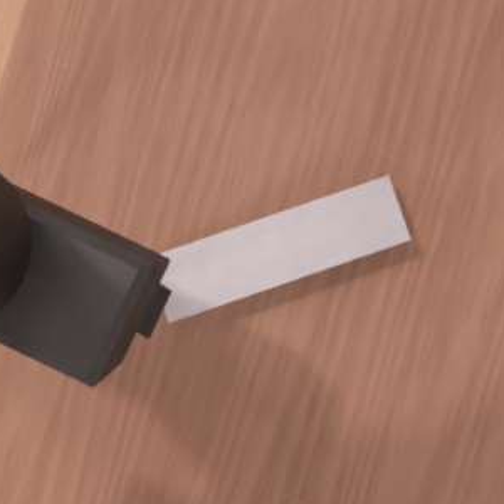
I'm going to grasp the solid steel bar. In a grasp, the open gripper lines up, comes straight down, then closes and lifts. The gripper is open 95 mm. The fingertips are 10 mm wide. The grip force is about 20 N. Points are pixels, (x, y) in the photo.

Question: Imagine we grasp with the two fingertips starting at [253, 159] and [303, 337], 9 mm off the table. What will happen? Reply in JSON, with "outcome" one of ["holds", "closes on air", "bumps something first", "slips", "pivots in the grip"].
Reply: {"outcome": "holds"}
